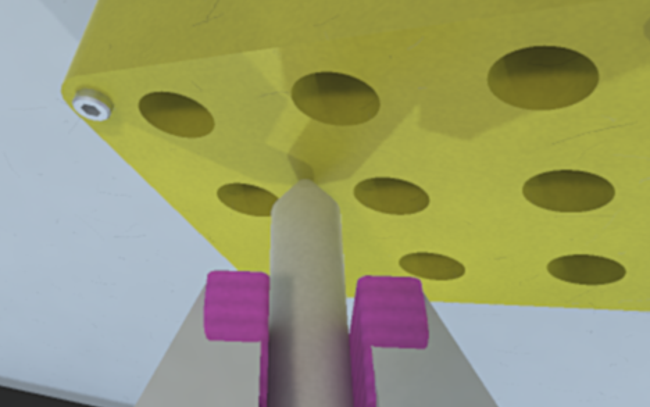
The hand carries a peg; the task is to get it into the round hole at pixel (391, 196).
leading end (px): x=305, y=186
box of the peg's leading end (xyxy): [295, 179, 315, 194]
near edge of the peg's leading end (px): x=305, y=179
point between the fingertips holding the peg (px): x=309, y=322
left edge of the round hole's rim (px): x=353, y=189
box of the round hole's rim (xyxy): [353, 177, 429, 214]

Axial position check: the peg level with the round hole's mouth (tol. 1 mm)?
yes
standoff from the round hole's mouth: 1 mm
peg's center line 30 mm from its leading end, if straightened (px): x=262, y=378
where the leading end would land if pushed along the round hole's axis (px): x=306, y=182

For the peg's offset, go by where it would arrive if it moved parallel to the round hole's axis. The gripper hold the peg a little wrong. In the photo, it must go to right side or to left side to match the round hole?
Right side

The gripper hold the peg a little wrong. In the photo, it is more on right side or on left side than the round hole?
Left side

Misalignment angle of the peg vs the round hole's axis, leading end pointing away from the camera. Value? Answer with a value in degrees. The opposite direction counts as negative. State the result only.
19

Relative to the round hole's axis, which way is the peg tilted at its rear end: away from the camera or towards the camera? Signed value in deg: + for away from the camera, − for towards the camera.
-19
